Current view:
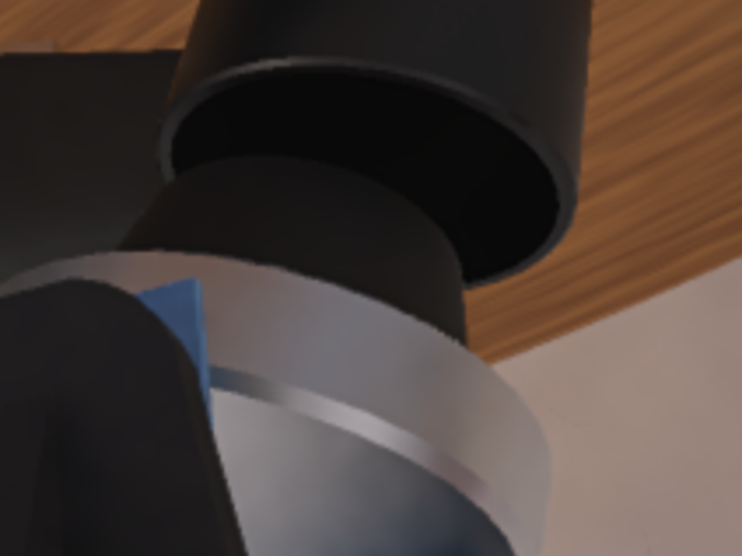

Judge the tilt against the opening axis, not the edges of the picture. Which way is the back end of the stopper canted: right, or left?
It's canted left.
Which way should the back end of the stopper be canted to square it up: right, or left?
It should be canted right.
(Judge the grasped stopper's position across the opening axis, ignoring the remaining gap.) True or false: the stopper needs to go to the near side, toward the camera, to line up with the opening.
True
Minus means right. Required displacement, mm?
-4 mm
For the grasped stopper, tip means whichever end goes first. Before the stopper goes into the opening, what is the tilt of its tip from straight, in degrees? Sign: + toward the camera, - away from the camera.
-9°
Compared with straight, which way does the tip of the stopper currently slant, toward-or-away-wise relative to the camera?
Away from the camera
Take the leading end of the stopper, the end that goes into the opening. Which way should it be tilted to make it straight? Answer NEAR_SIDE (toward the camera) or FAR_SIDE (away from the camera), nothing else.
NEAR_SIDE
